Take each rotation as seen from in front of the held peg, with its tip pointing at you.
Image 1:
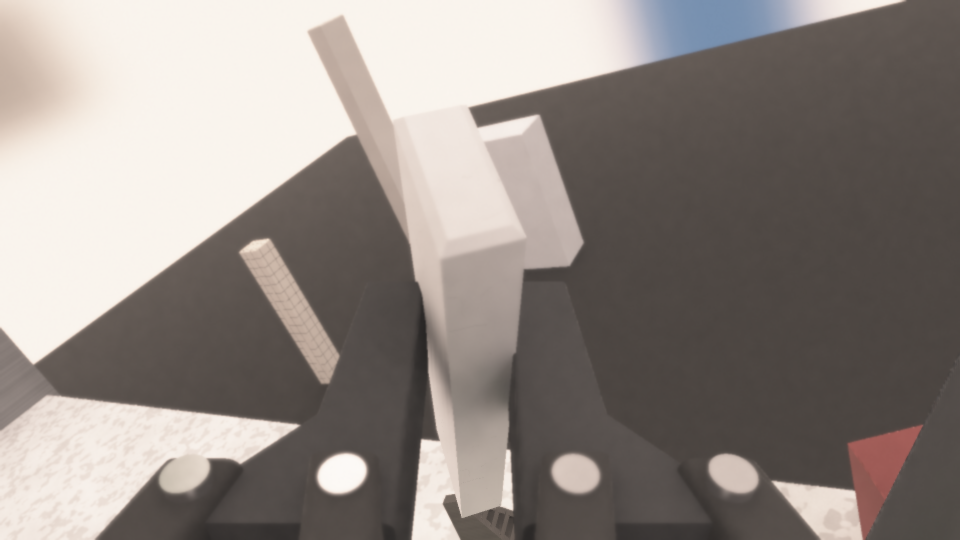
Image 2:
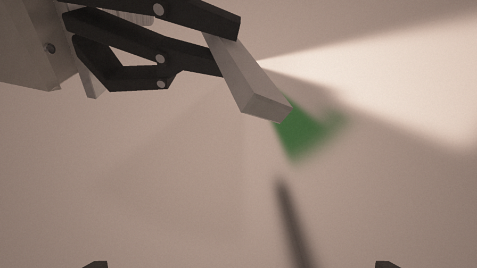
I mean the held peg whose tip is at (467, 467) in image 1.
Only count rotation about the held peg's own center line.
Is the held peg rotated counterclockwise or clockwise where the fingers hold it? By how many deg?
Clockwise, 17°

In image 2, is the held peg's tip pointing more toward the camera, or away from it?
Toward

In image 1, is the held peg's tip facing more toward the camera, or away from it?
Away
